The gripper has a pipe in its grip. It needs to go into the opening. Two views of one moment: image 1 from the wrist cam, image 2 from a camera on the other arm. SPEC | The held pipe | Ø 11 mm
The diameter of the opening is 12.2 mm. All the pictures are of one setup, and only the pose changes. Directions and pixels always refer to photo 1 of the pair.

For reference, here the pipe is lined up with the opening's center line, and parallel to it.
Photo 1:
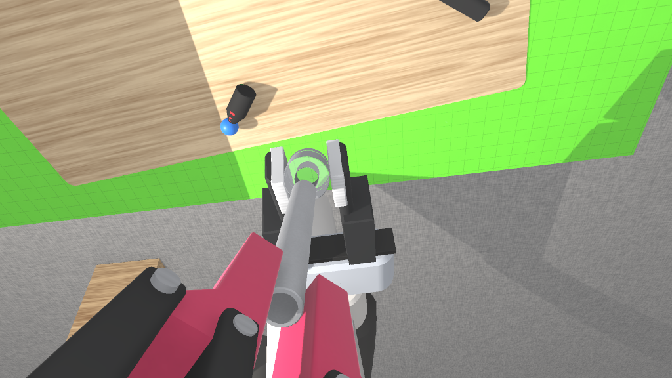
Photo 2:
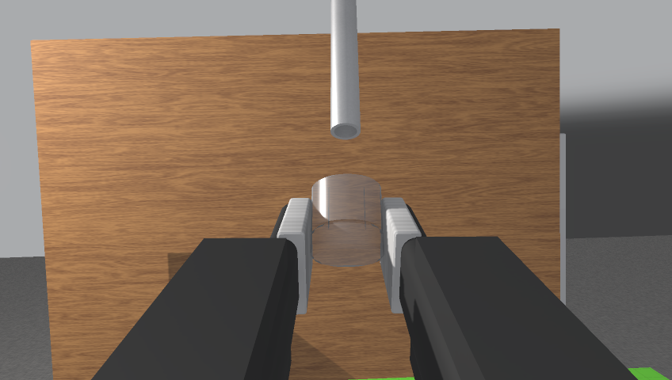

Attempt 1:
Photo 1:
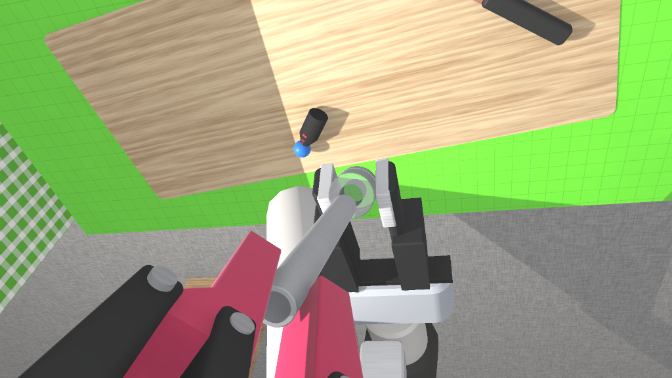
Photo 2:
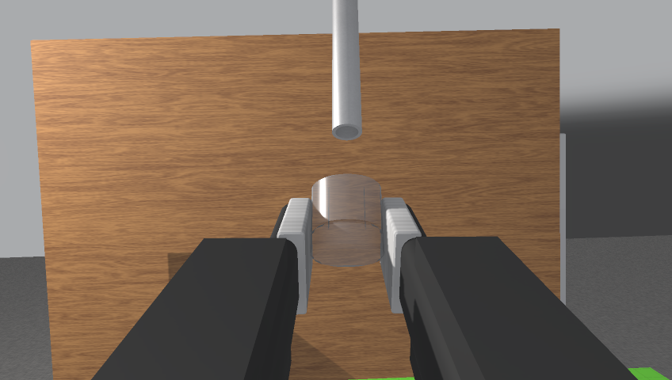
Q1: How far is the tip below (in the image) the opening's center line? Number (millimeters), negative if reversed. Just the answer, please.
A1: -0.2
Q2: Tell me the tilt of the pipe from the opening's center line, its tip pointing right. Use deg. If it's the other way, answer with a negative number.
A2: 0
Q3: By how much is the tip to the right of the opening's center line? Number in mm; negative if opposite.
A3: 0.5
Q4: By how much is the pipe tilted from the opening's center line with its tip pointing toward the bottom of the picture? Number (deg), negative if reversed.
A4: 0

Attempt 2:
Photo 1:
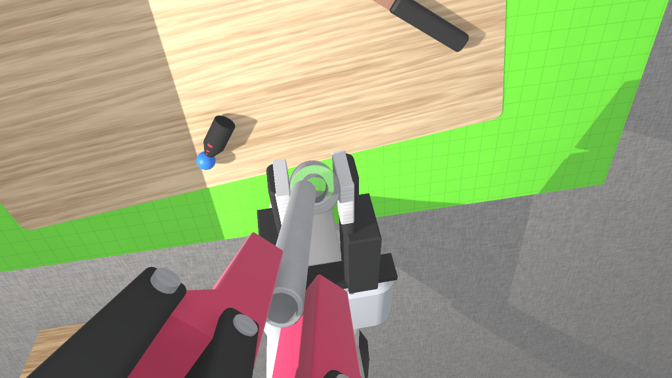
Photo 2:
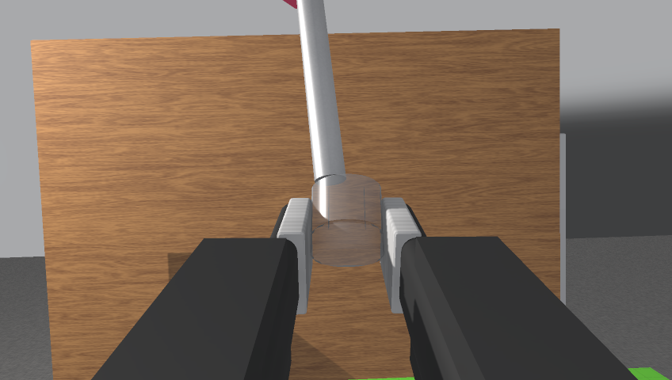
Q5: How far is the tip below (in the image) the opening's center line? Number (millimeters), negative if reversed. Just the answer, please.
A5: 0.1
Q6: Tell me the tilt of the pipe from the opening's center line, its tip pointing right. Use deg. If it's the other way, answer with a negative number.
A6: 5
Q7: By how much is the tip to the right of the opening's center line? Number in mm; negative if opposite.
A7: -5.4
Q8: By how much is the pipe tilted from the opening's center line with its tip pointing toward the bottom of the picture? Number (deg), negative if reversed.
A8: -7
